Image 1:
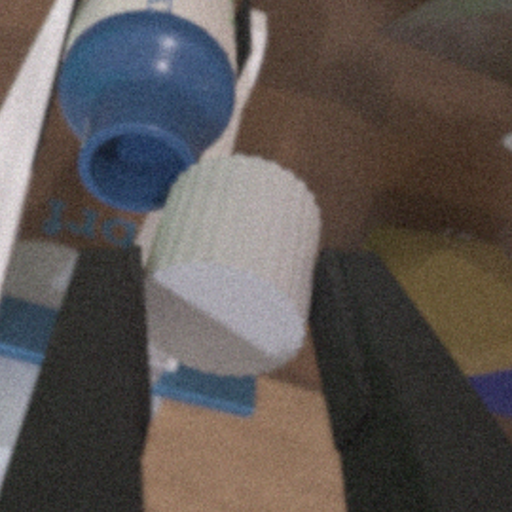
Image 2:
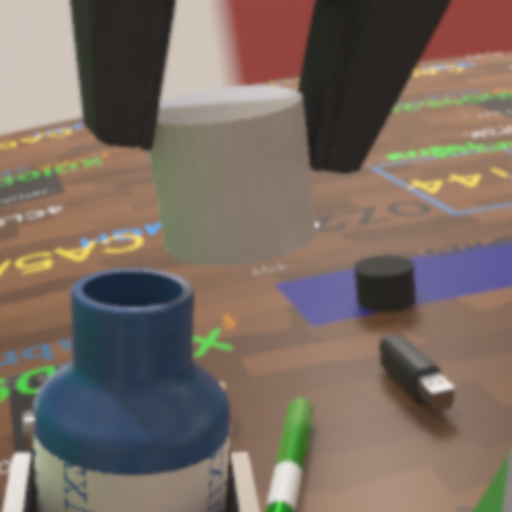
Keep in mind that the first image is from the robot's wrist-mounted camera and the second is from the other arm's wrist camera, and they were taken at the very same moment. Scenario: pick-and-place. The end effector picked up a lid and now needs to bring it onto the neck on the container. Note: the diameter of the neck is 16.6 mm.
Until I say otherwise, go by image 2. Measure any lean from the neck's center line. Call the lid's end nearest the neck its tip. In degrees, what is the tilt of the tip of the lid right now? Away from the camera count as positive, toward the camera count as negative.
+2°
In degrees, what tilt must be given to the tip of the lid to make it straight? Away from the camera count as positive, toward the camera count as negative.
-2°
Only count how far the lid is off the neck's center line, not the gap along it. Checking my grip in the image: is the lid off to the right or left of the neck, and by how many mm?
Right, 14 mm
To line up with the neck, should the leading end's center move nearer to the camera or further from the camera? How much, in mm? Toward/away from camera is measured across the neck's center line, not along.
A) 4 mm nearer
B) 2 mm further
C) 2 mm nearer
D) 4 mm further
A
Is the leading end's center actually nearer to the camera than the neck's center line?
No
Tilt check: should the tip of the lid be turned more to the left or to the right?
left
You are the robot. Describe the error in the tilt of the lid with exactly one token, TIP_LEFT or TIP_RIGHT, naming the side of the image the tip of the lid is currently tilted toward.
TIP_RIGHT
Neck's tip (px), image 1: x=137, y=171
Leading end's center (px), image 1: x=243, y=216
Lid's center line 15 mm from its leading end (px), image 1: x=223, y=300
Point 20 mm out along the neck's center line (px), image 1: x=122, y=282
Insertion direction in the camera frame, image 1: [0.15, -0.75, 0.64]
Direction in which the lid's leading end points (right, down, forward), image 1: [0.32, -0.71, 0.62]
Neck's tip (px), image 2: x=132, y=288
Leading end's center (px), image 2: x=240, y=236
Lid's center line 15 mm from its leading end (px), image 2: x=225, y=130
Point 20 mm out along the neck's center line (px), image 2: x=133, y=142
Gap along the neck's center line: 6 mm
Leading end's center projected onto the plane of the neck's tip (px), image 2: x=237, y=281
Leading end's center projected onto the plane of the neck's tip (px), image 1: x=243, y=183
